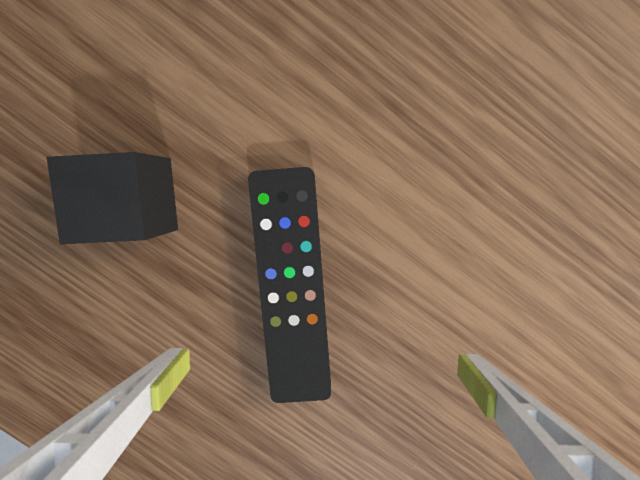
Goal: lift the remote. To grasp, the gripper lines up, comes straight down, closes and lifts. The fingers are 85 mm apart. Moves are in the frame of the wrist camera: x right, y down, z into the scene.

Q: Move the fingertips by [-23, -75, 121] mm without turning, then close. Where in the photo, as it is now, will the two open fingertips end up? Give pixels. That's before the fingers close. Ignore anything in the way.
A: [219, 182] and [352, 184]

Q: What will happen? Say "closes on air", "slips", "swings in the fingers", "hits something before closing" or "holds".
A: holds

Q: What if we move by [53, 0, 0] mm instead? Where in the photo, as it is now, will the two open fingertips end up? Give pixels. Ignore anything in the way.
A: [357, 358] and [625, 364]

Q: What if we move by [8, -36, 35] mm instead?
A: [239, 244] and [445, 247]
